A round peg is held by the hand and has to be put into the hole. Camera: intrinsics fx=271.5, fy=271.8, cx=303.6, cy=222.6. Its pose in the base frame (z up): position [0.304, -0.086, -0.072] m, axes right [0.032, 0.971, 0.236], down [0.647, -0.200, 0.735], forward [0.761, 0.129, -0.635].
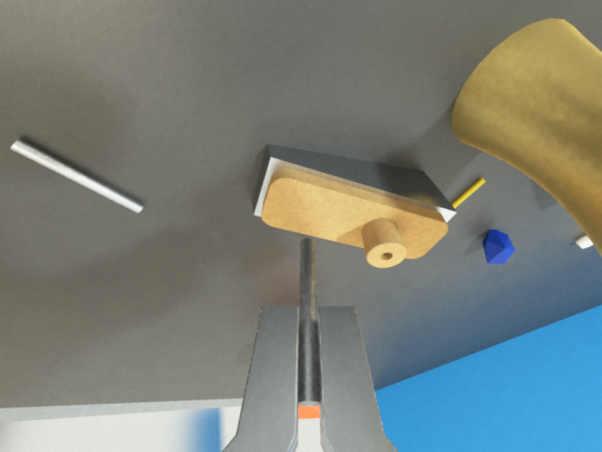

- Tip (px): (307,243)
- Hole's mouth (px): (386,256)
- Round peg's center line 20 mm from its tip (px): (308,292)
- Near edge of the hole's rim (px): (386,252)
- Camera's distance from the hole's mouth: 13.8 cm
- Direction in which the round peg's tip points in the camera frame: [0.00, -0.70, 0.71]
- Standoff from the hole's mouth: 18.0 mm
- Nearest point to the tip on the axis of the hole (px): (395,289)
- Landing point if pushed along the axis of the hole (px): (306,209)
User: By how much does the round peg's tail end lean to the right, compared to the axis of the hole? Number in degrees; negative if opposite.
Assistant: 0
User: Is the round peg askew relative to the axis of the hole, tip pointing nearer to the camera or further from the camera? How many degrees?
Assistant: 0°
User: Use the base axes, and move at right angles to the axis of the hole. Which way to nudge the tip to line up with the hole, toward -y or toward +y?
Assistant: +y
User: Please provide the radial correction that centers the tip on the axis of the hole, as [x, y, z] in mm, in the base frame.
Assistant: [31.3, 35.9, 11.5]
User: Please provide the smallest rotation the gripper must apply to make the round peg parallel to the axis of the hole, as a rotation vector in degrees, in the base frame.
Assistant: [0, 0, 0]
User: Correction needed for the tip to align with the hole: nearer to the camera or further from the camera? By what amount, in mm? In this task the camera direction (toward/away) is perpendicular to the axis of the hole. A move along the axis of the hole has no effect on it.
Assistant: Further, 38.2 mm
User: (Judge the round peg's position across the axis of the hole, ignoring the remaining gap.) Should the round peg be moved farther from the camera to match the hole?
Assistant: Yes
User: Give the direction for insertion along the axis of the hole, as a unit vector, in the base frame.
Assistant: [0.09, 0.23, -0.97]
